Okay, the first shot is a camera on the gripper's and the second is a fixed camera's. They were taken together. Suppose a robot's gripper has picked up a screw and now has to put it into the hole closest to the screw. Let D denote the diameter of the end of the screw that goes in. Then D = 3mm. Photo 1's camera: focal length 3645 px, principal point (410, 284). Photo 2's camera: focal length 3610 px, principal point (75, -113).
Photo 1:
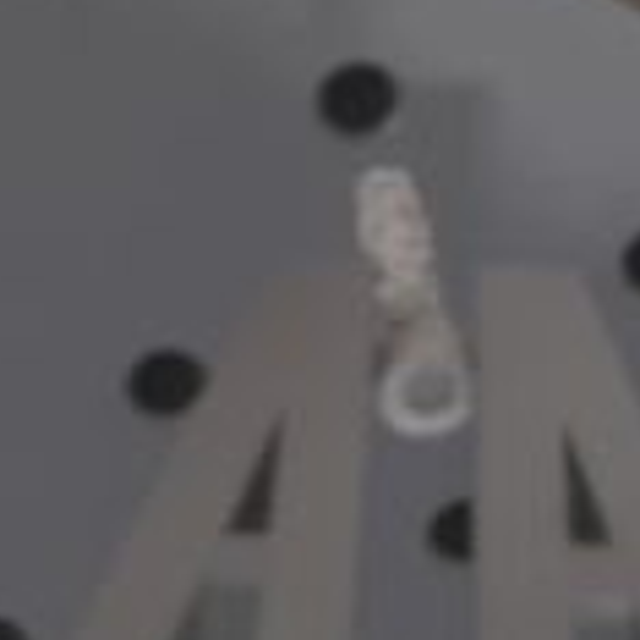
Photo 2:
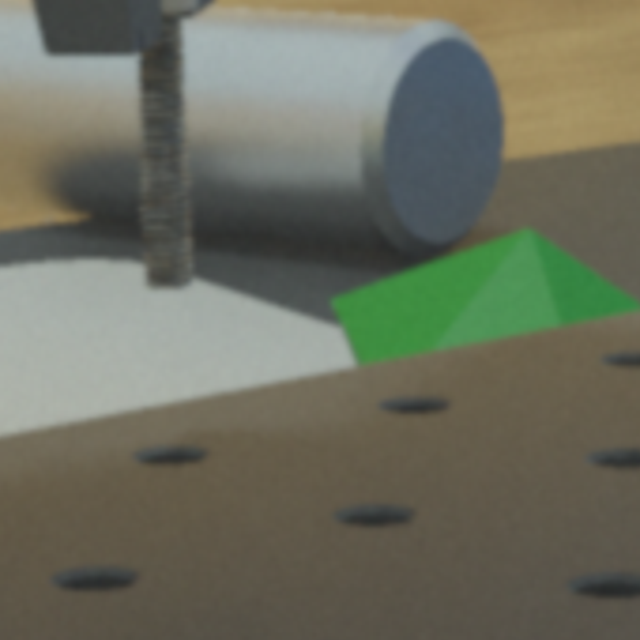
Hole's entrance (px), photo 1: (359, 102)
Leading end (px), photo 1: (385, 195)
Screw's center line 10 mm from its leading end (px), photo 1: (407, 296)
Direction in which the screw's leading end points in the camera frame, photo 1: [-0.11, -0.48, 0.87]
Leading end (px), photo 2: (168, 285)
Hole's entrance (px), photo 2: (171, 455)
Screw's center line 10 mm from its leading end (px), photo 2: (162, 118)
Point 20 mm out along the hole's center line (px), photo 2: (160, 120)
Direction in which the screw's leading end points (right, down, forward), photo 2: [0.04, 1.00, 0.08]
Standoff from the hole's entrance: 10.1 mm
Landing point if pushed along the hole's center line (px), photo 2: (174, 453)
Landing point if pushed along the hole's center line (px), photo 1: (365, 103)
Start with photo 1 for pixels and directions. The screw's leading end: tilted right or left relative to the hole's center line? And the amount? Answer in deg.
0°
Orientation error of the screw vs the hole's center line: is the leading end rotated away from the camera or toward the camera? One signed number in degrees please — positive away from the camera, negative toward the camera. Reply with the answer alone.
0
